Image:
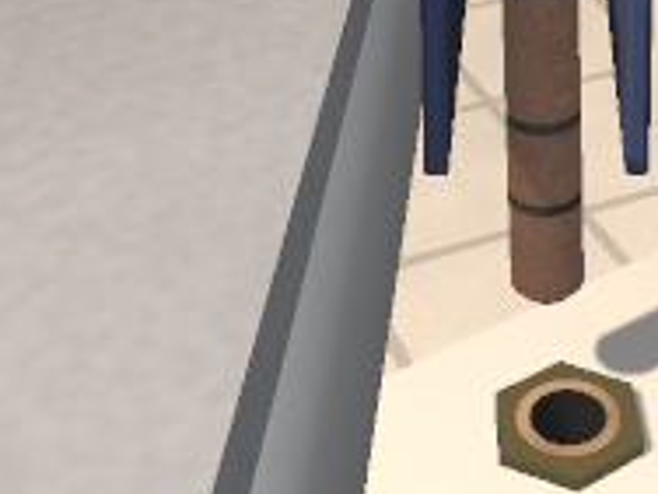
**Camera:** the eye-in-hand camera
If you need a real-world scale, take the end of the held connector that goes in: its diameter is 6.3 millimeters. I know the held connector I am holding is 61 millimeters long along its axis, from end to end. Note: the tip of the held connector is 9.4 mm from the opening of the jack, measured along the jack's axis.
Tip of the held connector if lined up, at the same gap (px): [568, 321]
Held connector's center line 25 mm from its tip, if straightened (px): [547, 22]
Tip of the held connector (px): [547, 287]
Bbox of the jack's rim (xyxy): [529, 389, 606, 446]
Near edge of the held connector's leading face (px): [547, 304]
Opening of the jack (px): [568, 417]

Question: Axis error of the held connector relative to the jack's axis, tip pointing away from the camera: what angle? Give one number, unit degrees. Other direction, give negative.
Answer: 0
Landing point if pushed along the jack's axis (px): [547, 380]

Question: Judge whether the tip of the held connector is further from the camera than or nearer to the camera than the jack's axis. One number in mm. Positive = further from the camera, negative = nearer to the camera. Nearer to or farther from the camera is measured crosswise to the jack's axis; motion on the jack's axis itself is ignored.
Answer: 4.4

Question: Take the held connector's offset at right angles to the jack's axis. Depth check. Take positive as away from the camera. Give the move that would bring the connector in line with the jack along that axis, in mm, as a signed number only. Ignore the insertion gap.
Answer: -4.4
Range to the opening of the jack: 13.6 cm

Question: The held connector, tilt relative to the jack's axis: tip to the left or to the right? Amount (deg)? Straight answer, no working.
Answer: Right, 1 degree
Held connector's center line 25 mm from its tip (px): [541, 22]
